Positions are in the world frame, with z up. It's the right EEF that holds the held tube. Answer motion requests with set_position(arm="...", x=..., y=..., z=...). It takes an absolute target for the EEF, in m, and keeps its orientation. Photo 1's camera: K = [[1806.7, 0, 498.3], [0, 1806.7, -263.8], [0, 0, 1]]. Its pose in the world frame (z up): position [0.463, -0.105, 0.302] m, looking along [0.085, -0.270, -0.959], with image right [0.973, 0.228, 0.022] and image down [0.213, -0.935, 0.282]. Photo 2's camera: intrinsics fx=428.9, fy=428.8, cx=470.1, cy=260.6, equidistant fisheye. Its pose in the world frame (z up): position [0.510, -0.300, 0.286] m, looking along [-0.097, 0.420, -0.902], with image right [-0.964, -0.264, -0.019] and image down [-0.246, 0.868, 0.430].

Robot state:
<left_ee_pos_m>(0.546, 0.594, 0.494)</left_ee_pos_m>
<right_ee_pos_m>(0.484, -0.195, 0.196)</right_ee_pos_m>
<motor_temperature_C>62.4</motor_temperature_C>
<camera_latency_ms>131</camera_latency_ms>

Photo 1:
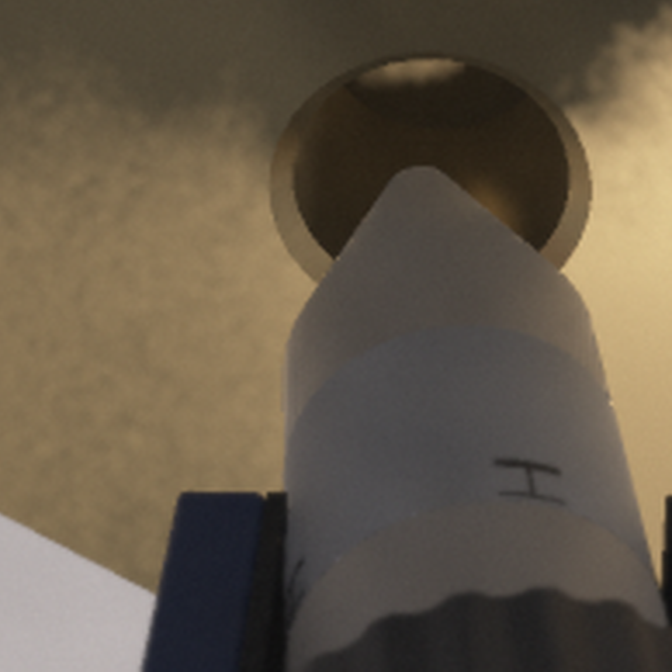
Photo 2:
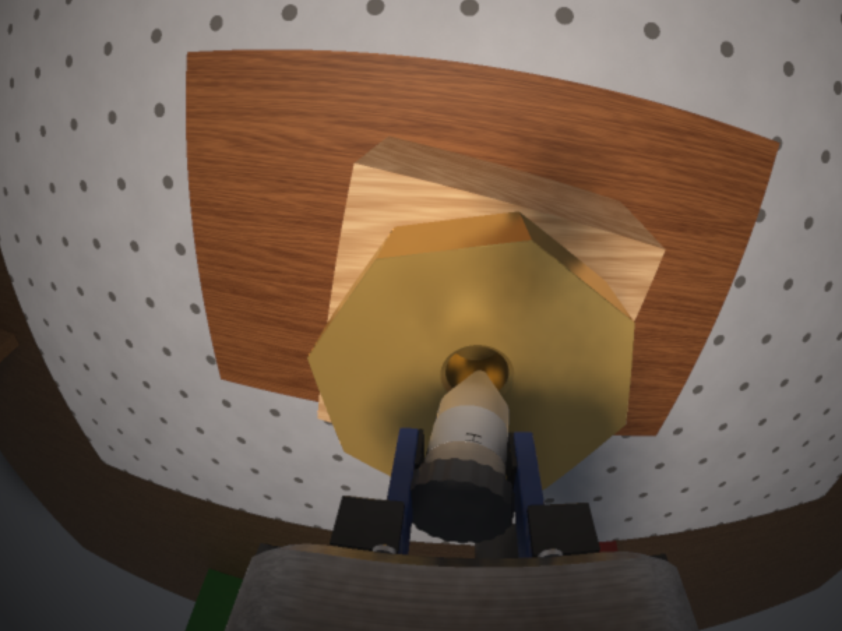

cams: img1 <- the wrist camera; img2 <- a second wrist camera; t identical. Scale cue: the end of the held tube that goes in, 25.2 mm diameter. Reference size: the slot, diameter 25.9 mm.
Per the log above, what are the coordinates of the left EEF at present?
(0.546, 0.594, 0.494)
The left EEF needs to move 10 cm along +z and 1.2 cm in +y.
set_position(arm="left", x=0.546, y=0.606, z=0.594)
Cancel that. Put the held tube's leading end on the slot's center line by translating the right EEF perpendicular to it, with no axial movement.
set_position(arm="right", x=0.485, y=-0.195, z=0.196)
